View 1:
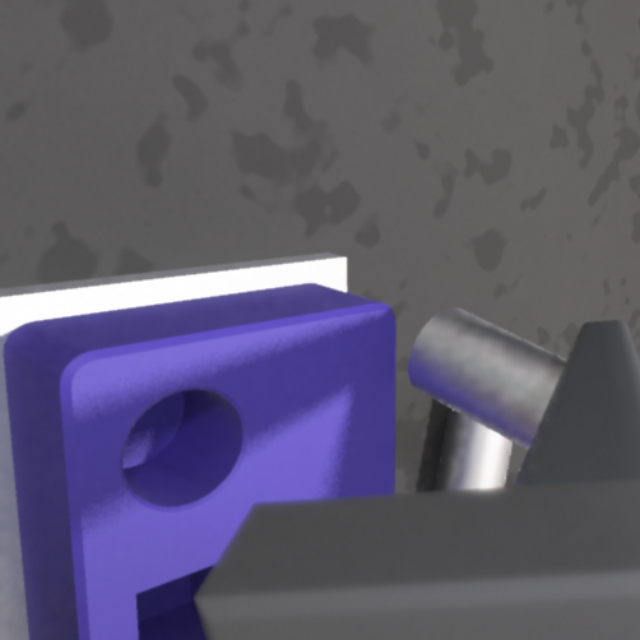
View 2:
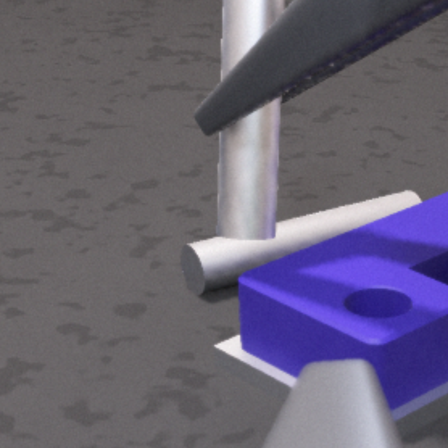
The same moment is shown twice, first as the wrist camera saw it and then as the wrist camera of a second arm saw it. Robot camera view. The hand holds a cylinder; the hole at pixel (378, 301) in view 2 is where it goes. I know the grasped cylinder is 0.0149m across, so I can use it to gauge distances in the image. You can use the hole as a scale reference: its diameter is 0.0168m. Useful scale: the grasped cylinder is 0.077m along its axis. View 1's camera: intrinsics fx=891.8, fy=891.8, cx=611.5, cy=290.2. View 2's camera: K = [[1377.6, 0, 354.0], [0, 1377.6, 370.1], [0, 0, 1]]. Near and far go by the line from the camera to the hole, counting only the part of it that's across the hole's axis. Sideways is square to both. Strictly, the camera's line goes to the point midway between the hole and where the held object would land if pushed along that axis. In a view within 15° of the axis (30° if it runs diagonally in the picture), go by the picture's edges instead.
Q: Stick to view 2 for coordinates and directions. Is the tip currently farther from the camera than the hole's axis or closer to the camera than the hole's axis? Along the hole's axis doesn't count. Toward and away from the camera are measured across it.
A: farther
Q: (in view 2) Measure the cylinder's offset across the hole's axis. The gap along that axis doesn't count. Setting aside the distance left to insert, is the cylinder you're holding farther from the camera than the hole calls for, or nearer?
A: Farther
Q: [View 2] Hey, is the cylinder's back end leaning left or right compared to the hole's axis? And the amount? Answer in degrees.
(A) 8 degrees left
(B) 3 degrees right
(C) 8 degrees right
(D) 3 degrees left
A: B
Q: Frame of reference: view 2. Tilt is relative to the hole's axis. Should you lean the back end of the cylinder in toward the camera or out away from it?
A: toward
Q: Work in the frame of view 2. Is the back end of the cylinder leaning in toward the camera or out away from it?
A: away
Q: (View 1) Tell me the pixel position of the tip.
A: [440, 349]
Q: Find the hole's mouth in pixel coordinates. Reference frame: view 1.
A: [187, 449]
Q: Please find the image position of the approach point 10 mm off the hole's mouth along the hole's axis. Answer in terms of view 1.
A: [224, 471]
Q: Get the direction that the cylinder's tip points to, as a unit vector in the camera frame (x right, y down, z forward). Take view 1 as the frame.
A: [-0.83, -0.35, 0.43]
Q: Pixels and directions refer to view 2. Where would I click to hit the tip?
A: [246, 235]
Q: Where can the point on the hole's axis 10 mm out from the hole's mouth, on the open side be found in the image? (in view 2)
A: [379, 264]
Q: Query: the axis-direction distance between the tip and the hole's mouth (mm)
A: 8
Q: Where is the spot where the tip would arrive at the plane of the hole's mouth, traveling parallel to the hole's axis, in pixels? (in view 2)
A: [247, 264]
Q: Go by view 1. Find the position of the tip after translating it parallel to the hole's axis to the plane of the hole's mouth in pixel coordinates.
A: [408, 339]
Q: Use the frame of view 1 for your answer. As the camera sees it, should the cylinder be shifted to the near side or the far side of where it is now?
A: the near side
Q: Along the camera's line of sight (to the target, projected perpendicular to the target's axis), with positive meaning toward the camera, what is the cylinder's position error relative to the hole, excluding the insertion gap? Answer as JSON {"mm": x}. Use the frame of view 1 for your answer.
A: {"mm": -27}
